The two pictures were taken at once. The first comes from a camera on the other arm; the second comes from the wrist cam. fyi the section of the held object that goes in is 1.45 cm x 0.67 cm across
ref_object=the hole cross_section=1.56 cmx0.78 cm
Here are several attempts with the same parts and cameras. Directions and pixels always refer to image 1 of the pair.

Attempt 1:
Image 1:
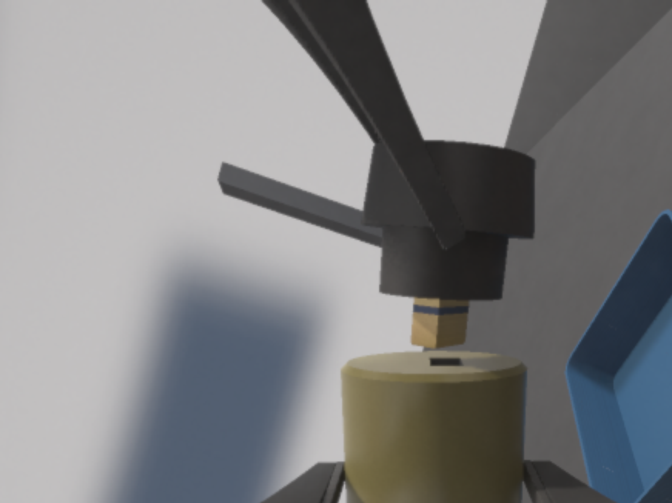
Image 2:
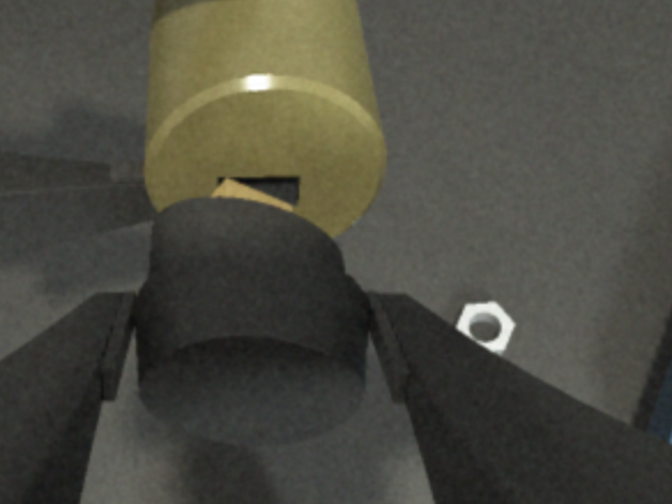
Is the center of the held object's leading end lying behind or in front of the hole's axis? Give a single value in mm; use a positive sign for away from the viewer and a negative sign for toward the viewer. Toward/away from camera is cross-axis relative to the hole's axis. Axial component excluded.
-1.9

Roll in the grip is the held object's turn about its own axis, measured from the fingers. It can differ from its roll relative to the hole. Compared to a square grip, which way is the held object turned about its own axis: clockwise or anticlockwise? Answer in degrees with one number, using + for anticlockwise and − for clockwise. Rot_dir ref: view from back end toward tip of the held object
-31.6

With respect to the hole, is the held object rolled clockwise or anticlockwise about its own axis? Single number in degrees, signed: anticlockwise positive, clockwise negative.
-31.6
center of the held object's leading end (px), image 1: [438, 344]
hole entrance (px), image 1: [445, 361]

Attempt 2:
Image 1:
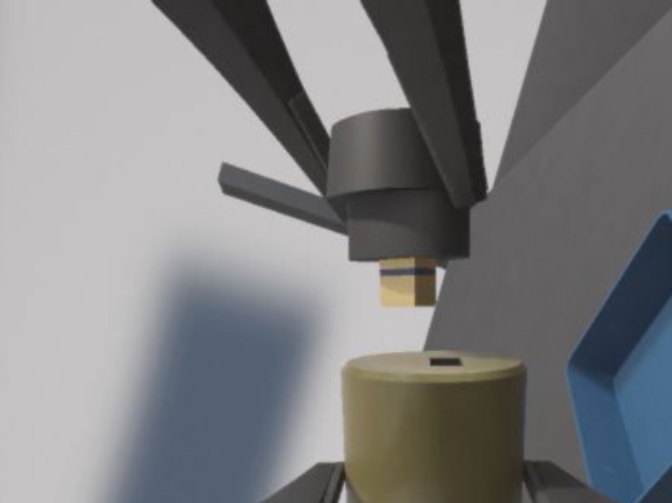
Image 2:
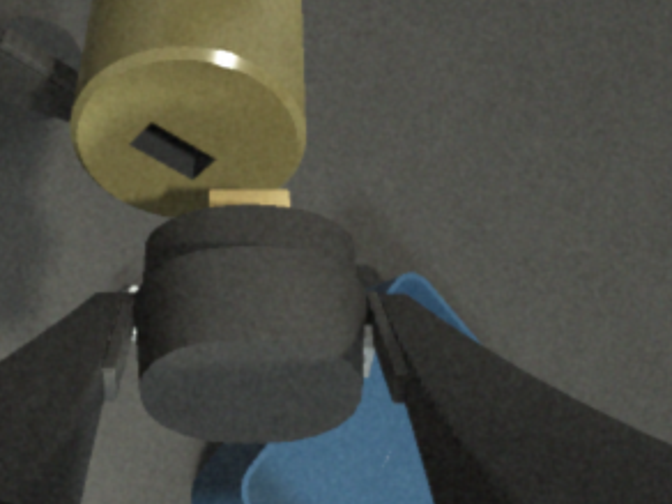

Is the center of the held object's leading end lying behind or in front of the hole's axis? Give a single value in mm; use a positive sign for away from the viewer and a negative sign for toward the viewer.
+11.5

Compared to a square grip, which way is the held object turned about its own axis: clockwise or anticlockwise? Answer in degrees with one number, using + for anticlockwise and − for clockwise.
0.0

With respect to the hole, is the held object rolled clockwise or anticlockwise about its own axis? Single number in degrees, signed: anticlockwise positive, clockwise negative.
+38.8
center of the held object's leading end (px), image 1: [407, 306]
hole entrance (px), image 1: [445, 361]

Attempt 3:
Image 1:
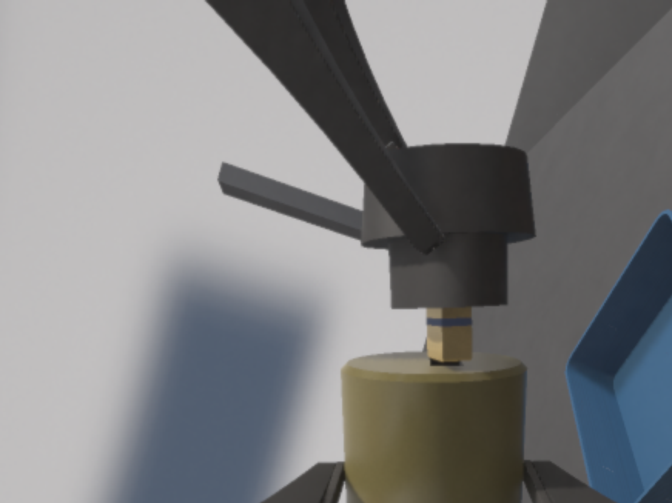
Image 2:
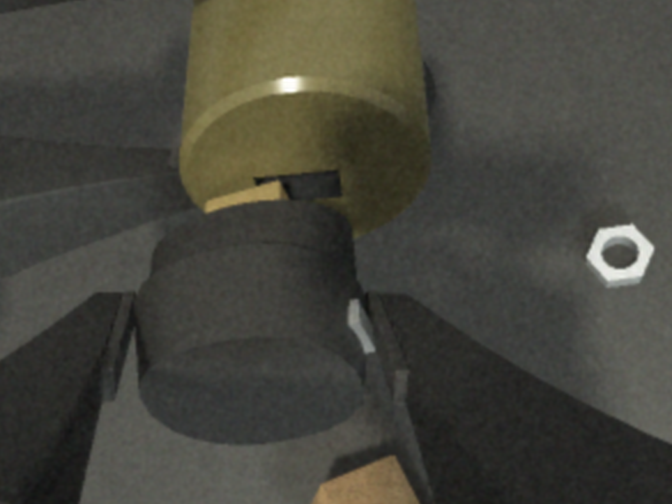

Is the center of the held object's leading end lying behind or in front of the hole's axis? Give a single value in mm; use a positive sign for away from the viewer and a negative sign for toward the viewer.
-9.2

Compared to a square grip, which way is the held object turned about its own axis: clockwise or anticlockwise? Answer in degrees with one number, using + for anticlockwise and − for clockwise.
+23.1

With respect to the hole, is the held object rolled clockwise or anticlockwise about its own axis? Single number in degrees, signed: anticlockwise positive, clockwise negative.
+12.6
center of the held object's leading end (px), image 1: [449, 358]
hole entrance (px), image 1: [445, 361]
